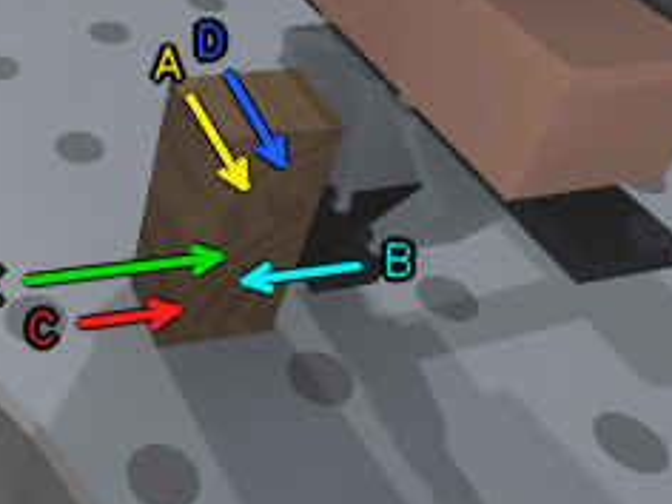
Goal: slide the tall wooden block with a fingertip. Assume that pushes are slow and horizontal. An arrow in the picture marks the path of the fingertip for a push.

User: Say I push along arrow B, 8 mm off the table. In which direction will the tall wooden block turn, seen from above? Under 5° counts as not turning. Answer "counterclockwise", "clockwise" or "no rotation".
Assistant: no rotation
